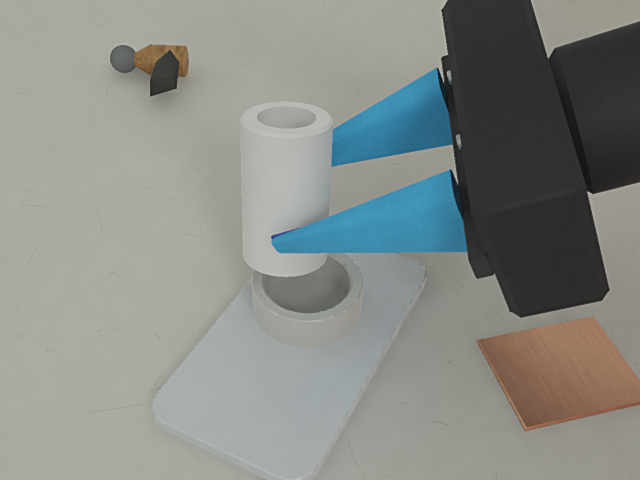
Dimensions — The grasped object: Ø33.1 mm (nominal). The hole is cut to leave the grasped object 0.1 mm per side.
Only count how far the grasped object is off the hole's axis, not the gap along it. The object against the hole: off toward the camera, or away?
away

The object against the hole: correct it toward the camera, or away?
toward the camera

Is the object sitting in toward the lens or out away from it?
out

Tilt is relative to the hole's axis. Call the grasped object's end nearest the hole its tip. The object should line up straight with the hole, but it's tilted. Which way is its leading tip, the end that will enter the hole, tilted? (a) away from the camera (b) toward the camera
b

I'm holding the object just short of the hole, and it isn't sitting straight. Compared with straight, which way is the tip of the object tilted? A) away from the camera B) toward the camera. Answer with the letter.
B

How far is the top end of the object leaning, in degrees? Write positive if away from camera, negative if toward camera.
+11.1°

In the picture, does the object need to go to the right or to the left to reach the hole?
It needs to go to the right.

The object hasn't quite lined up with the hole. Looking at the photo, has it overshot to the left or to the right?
It has overshot to the left.

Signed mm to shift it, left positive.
-9 mm
